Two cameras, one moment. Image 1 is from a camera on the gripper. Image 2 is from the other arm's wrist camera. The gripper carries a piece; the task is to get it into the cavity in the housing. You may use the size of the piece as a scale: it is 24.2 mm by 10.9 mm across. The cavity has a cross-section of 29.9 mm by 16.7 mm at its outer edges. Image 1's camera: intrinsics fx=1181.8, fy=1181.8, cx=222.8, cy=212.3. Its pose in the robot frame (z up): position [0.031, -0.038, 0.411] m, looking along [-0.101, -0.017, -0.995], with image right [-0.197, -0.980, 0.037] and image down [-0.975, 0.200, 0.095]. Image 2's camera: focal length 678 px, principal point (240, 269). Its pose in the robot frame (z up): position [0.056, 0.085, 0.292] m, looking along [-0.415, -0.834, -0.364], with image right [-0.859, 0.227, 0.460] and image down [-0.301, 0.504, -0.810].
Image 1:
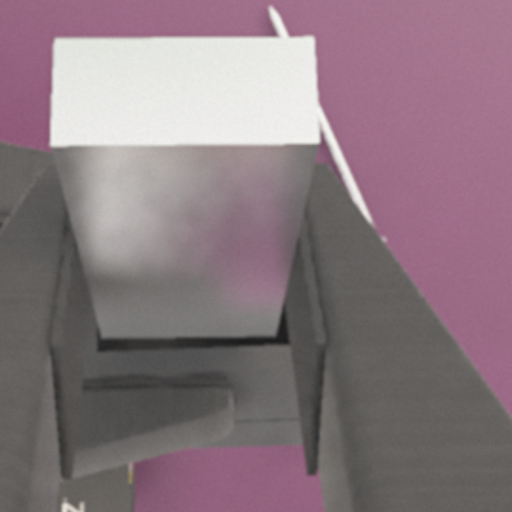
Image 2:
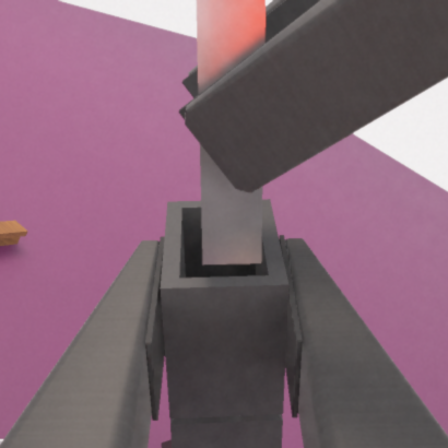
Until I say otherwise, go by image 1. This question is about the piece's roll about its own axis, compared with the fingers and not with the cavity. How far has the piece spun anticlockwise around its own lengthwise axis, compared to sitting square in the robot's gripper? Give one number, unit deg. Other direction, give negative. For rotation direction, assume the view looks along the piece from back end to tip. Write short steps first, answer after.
Across its tip, its midline runs from (102, 300) to (274, 298)
Square in the fingers, that would run from (102, 300) to (274, 298)
So it's rolled about 0°
So: 0

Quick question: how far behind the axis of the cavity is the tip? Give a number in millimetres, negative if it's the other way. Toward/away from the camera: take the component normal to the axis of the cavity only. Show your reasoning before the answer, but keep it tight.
Image 1: tip at (188, 299), cavity at (202, 291)
Image 2: tip at (229, 238), cavity at (221, 238)
Let g be the gap along the axis, d the offset away from image 1's camera, and s the offset to the right in image 1
s ≈ -2.2 mm
In image 1 it looks -0.7 mm out along the axis: 0.32 g + 0.95 d + 0.02 s = -0.7
In image 2 it looks 0.1 mm out along the axis: 0.88 g - 0.12 d + 0.46 s = 0.1
Solving: g = 1.1 mm, d = -1.1 mm
So: -1.1

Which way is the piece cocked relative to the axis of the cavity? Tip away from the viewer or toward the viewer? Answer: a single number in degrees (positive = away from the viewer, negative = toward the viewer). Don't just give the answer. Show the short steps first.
If it were straight, the piece would be seen about 19° from end-on
It's seen about 18° from end-on
Its back end leans 19 - 18 = 1° toward the viewer, so its tip points away from the viewer
So: 1

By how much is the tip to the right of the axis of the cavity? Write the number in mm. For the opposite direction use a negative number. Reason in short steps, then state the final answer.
Tip at (188, 299), cavity at (202, 291)
Gap along the axis ≈ 1.1 mm
Pushed straight in, it lands at (189, 302)
Its miss has a component of 15.6 px to the left
Scale that way ≈ 7.04 px/mm
Offset = 15.6 / 7.04 = 2.2 mm
So: -2.2

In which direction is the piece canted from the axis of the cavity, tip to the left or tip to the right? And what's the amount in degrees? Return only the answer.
5° left

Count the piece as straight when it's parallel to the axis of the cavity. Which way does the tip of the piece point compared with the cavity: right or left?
Left

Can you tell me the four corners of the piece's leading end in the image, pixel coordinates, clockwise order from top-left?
(103, 264), (272, 262), (275, 336), (102, 338)

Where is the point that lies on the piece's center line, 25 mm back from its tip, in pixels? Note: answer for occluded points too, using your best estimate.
(187, 236)

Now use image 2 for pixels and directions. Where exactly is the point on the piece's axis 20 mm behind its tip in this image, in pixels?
(228, 141)

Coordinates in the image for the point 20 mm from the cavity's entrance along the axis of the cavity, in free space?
(220, 146)

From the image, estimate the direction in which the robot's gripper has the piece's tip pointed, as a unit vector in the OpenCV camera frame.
[0.00, 0.90, 0.44]

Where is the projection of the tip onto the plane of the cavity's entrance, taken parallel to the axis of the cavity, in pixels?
(229, 242)
